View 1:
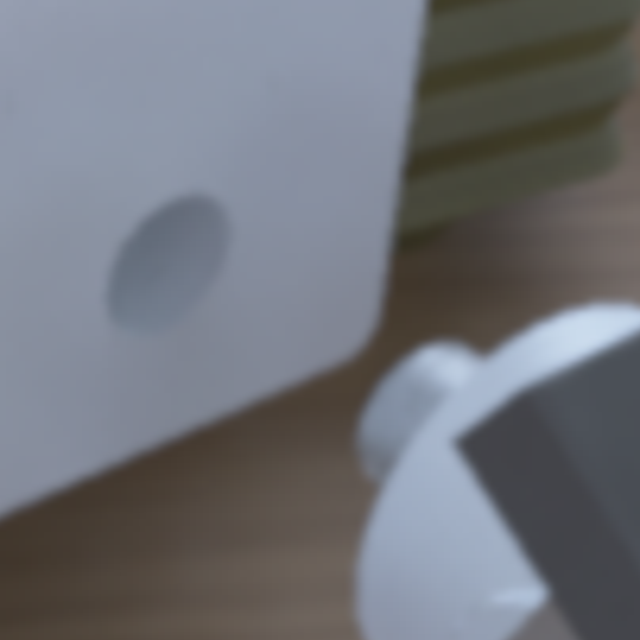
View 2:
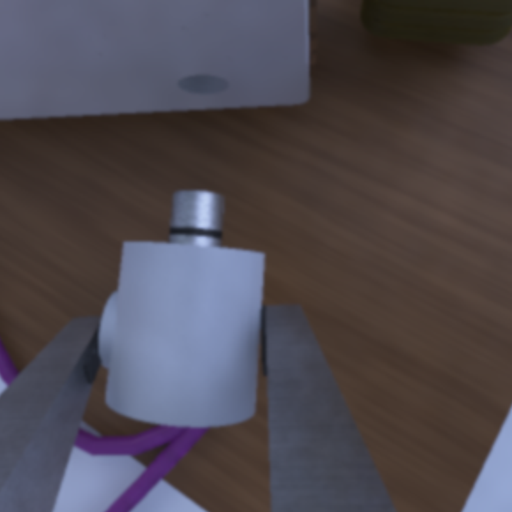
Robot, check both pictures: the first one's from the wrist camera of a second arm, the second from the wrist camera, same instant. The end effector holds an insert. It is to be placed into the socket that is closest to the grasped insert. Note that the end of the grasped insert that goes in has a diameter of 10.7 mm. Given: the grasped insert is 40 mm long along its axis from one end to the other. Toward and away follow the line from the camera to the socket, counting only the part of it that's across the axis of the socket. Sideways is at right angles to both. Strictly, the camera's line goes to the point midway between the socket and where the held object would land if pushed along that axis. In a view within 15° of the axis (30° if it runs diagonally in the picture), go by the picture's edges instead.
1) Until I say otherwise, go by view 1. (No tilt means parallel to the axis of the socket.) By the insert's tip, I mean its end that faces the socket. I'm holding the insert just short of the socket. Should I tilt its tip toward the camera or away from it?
Toward the camera.

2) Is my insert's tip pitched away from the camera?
Yes.

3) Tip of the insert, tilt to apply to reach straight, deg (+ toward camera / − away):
4°

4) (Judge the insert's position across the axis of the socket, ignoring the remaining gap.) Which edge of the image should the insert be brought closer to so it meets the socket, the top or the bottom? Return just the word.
bottom

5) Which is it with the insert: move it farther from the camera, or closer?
Move it farther from the camera, 2 mm.

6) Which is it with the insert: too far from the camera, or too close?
Too close to the camera, 2 mm.
